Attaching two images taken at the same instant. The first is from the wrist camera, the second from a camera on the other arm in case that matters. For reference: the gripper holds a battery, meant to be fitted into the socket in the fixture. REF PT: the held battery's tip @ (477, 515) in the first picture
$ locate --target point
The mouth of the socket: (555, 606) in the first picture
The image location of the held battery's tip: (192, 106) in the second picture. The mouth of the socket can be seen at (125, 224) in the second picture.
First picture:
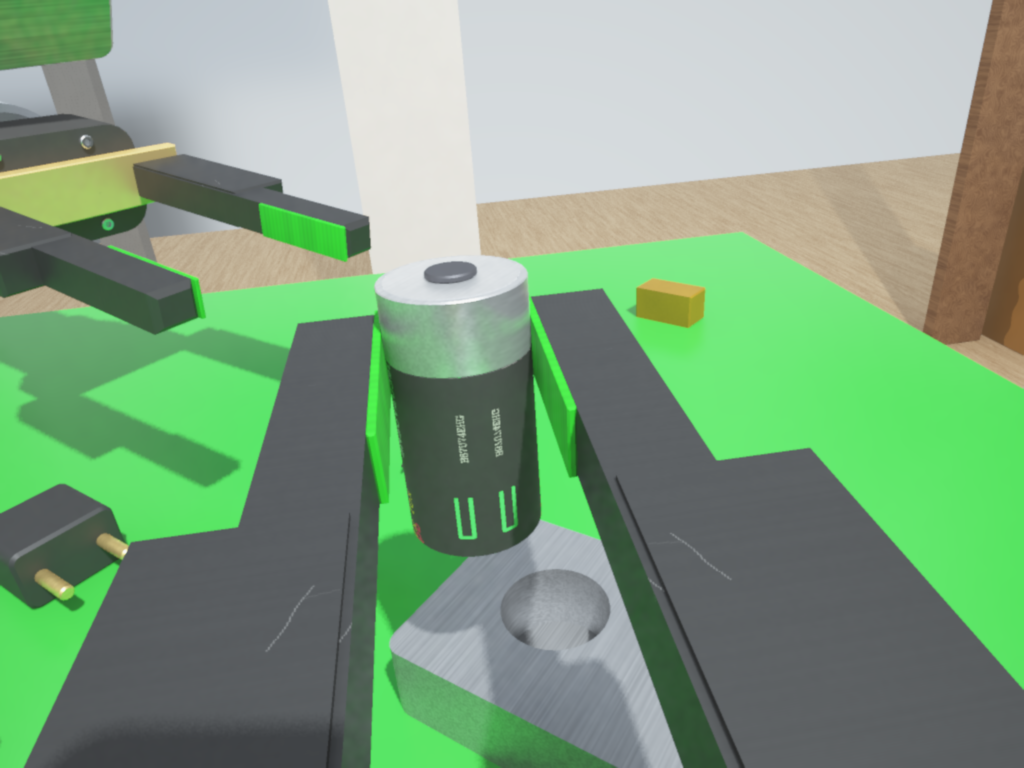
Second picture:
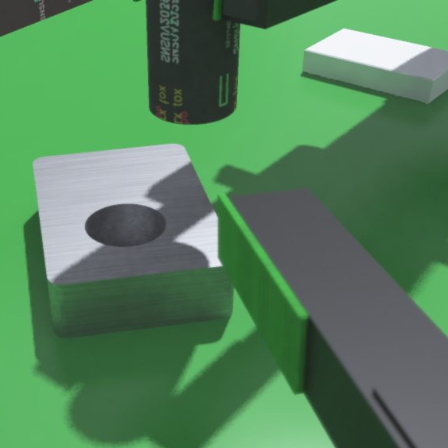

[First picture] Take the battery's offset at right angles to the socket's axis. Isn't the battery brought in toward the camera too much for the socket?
Yes

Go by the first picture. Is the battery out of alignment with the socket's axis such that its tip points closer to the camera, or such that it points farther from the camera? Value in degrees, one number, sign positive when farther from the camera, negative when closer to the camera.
-1
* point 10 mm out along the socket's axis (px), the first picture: (553, 575)
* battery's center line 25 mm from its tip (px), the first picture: (465, 405)
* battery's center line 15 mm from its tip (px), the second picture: (192, 57)
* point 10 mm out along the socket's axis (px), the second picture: (124, 198)
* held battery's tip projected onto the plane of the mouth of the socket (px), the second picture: (190, 223)
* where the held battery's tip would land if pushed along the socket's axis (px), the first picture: (493, 660)
